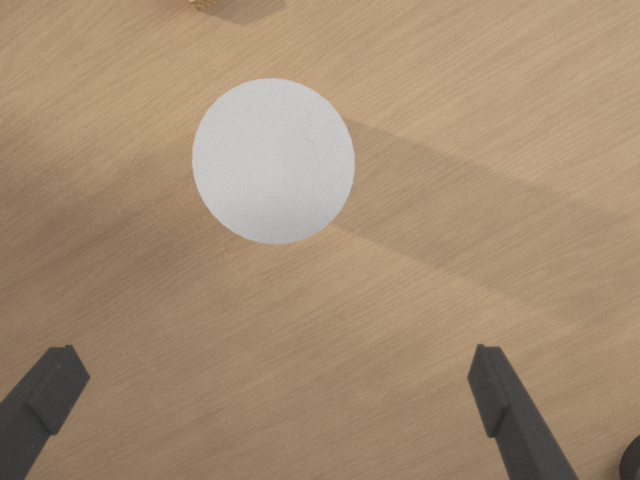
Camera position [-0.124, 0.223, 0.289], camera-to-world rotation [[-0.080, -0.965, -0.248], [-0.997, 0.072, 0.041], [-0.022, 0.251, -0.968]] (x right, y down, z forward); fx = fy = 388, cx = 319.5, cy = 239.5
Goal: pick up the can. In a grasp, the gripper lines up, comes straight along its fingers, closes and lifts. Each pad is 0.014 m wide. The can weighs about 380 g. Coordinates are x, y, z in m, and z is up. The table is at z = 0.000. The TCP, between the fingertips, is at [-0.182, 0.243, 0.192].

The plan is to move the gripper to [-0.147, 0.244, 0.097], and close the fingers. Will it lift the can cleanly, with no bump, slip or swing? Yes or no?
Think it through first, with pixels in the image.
Open fingertips: [181, 191] and [402, 189]
Their height above the table: 0.097 m
Way in: clear.
The fingers overlap it by 0.016 m from their tips.
Width at the pads: 0.071 m
Once gripped, the pads press on it about 15° from head-on.
Weight: about 380 g
Center of mass: [286, 159]
The pads can hold that.
Answer: Yes
